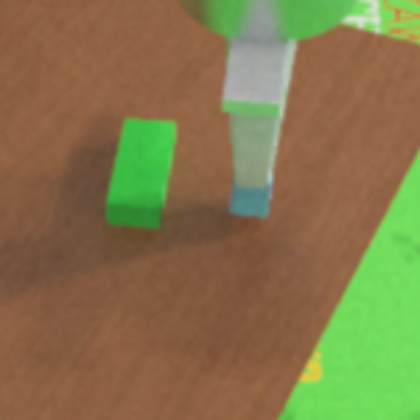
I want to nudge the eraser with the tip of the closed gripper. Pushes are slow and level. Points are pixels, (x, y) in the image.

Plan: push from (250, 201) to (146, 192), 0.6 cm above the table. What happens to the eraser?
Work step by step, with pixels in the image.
In the image, it goes mostly left.
The center of mass is at (141, 171).
The push's line passes below the center of mass.
Pushing left, below the center of mass, turns it clockwise.
Answer: It slides, and turns clockwise by about 25° (seen from above).
